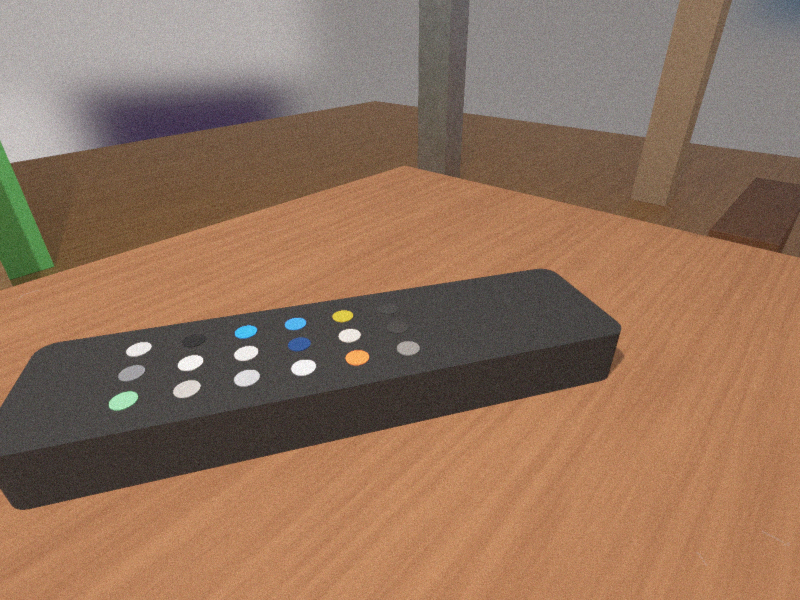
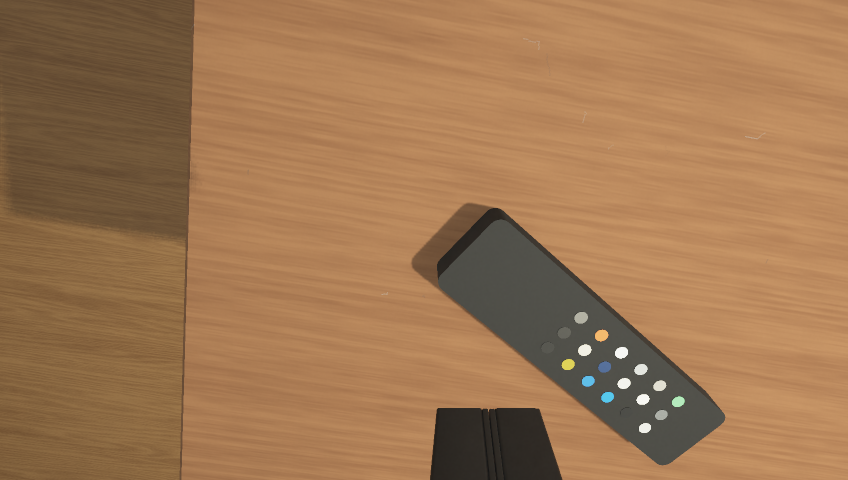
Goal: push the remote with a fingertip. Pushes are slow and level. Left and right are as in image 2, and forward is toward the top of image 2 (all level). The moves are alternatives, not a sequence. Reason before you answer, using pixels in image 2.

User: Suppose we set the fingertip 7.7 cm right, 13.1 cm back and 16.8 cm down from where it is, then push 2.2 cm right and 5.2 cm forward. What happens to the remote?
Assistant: Center of mass: [584, 344]
Path: [571, 416] to [620, 340]
Looking along the push, its line passes 2.0 cm right of the center of mass.
Pushing on the right turns it counterclockwise.
Answer: It slides, and turns counterclockwise by about 30° (seen from above).

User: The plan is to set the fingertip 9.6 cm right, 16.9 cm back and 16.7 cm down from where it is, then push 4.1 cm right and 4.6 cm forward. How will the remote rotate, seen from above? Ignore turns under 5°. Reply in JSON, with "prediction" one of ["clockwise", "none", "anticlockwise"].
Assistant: Center of mass: [584, 344]
Path: [596, 467] to [674, 405]
Looking along the push, its line passes 7.4 cm right of the center of mass.
Pushing on the right turns it counterclockwise.
Answer: {"prediction": "anticlockwise"}

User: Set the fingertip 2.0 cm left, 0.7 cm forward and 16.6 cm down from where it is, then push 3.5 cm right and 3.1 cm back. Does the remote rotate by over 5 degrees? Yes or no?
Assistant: Center of mass: [584, 344]
Path: [407, 192] to [476, 250]
The line of the push goes through the center of mass.
That leaves almost no lever to turn it.
Answer: No

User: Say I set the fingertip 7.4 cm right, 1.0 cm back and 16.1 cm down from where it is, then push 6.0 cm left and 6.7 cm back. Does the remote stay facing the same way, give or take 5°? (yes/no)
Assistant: Center of mass: [584, 344]
Path: [593, 227] to [470, 344]
Looking along the push, its line passes 4.8 cm right of the center of mass.
Pushing on the right turns it counterclockwise.
Answer: no

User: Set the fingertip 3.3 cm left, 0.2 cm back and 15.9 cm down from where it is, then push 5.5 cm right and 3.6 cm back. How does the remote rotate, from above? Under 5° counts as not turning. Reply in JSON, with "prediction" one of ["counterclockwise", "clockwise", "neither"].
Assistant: Center of mass: [584, 344]
Path: [379, 214] to [488, 280]
Looking along the push, its line passes 0.4 cm left of the center of mass.
That leaves almost no lever to turn it.
Answer: {"prediction": "neither"}
